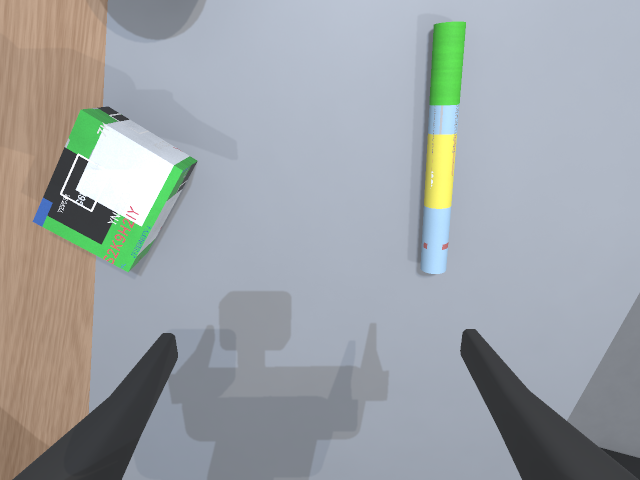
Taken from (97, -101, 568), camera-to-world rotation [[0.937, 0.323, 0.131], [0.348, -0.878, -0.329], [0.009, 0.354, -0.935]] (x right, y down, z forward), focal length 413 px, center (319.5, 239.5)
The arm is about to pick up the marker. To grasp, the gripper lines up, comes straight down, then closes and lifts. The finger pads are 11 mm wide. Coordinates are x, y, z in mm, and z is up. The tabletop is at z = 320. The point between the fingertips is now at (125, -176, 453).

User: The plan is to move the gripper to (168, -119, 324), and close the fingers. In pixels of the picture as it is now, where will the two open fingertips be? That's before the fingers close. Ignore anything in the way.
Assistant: (339, 161) and (498, 159)

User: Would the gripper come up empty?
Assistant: No.

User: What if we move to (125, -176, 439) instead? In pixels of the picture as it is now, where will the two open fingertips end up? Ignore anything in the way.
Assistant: (188, 323) and (448, 319)

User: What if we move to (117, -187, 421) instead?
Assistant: (174, 315) and (405, 312)

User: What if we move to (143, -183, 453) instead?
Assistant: (222, 375) and (497, 372)

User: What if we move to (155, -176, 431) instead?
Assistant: (270, 334) and (512, 331)
